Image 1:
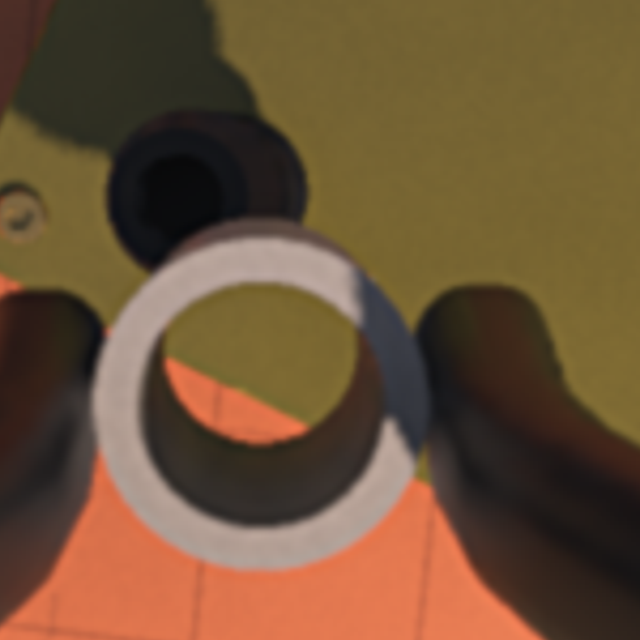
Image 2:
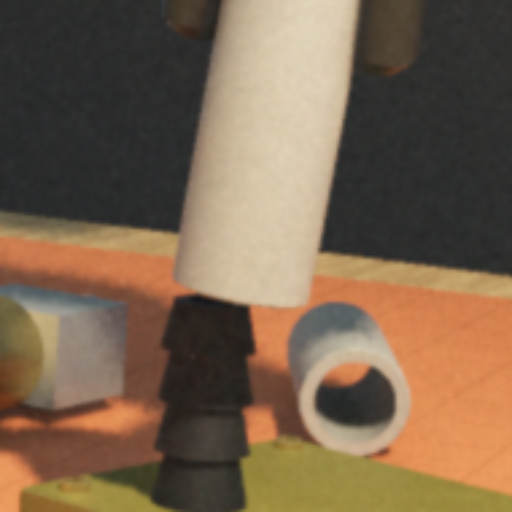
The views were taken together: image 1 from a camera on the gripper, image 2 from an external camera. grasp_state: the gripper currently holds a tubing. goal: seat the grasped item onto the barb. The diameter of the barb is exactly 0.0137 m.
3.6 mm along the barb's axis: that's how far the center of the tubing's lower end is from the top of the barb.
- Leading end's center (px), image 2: [239, 290]
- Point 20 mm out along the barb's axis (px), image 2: [220, 158]
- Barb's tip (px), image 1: [178, 198]
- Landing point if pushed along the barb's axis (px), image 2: [238, 316]
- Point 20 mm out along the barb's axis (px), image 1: [134, 204]
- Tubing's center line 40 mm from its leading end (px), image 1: [260, 393]
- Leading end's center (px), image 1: [260, 346]

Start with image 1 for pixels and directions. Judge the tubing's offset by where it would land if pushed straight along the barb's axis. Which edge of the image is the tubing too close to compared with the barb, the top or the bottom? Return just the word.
bottom

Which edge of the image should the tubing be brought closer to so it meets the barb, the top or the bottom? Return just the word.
top

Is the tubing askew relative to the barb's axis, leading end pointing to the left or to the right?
Left

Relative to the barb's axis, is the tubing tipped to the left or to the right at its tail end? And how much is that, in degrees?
Right, 6.8°
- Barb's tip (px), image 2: [211, 300]
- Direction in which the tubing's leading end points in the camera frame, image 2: [-0.17, 0.98, 0.12]
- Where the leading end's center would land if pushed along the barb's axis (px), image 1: [266, 342]
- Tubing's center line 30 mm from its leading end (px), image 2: [279, 73]

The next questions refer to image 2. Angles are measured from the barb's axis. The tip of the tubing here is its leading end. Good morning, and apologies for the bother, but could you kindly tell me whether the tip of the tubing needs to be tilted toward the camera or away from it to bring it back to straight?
Toward
